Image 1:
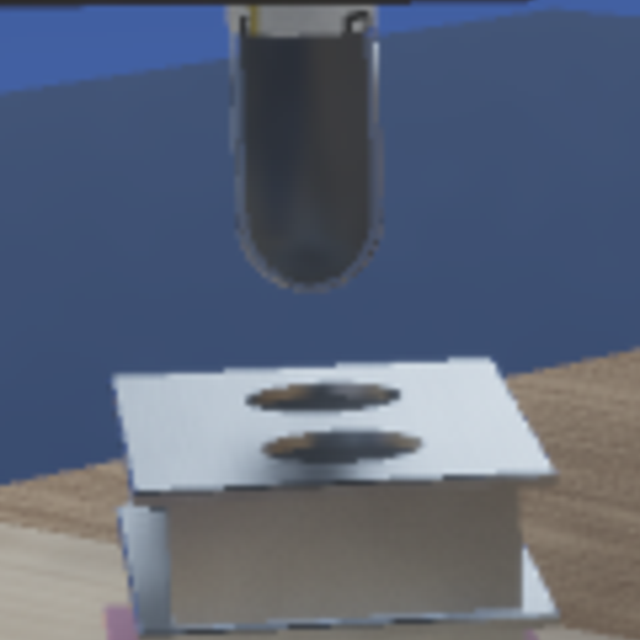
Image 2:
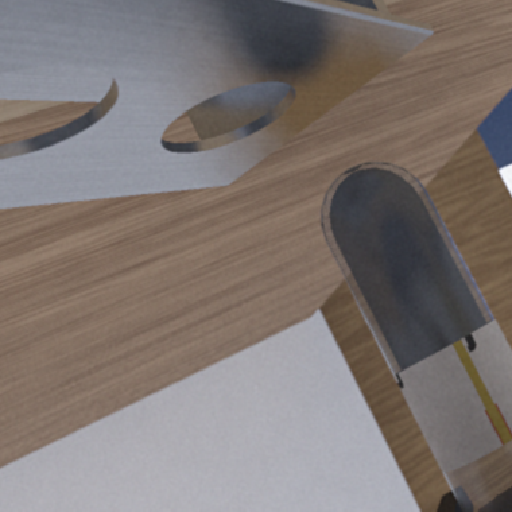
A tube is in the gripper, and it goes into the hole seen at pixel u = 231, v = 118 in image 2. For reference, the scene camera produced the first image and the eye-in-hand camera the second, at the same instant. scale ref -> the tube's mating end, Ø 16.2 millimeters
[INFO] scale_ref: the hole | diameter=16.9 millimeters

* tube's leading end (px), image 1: (311, 289)
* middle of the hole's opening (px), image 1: (323, 397)
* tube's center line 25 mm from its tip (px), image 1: (304, 63)
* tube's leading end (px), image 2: (352, 169)
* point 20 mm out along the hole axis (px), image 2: (303, 262)
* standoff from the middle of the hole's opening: 8.2 mm
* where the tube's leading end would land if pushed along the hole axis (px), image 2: (327, 121)
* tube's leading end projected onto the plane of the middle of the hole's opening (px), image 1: (314, 362)
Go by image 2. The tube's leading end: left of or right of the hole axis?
right
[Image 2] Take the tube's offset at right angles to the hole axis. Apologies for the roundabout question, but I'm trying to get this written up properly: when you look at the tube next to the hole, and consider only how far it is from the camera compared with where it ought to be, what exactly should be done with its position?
Move it closer to the camera
